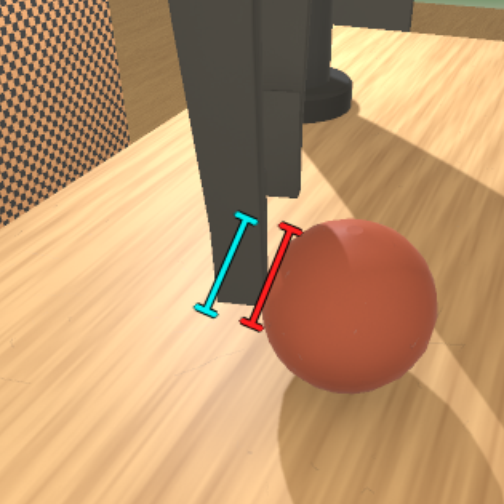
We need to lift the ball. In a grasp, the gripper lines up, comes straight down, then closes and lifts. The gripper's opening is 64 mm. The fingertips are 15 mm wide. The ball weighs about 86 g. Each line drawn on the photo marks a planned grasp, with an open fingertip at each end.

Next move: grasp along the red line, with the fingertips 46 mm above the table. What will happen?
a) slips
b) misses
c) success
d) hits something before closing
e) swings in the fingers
a
